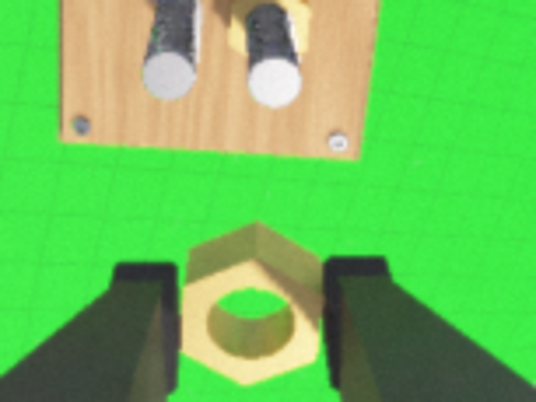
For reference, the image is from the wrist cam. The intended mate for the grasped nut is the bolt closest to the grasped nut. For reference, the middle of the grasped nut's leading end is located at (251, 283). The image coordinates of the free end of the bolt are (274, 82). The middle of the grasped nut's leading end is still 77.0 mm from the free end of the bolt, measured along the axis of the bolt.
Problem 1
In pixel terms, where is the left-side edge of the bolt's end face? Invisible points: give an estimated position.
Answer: (247, 84)

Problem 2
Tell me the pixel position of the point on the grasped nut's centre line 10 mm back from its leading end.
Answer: (251, 323)

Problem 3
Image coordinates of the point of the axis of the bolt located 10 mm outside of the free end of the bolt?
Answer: (276, 101)

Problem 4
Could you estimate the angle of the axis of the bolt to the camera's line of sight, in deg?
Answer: 22°

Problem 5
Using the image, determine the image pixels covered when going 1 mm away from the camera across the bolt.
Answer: 4.3

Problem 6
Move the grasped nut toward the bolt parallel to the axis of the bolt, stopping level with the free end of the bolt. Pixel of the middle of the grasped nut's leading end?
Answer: (246, 84)

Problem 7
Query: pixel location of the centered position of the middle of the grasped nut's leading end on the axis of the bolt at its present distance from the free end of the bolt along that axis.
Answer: (292, 280)

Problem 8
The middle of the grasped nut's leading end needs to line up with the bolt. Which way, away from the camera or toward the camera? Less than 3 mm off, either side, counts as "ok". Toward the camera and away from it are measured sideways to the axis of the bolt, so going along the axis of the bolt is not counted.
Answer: ok

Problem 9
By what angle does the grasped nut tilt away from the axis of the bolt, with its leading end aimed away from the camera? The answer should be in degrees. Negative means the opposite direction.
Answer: -1

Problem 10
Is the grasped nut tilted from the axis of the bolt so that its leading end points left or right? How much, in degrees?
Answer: right, 1°

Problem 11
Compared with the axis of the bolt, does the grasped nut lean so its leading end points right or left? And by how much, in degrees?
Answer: right, 1°
